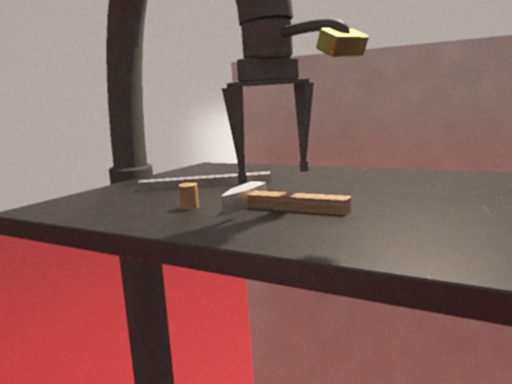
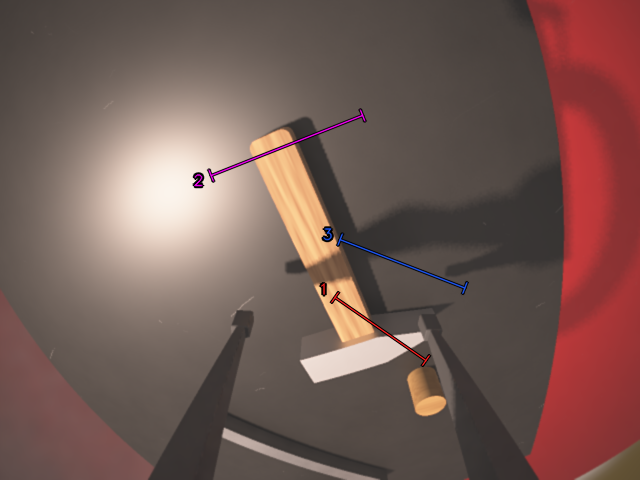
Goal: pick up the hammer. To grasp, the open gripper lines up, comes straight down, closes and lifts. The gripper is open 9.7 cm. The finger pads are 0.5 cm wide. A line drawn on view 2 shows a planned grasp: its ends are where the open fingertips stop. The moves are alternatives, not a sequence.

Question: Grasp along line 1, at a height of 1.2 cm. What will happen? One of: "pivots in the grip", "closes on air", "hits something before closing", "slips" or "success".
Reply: hits something before closing

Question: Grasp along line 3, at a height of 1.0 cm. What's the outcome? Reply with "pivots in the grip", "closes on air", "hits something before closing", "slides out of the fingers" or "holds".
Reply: hits something before closing

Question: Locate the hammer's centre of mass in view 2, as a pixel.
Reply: (355, 337)
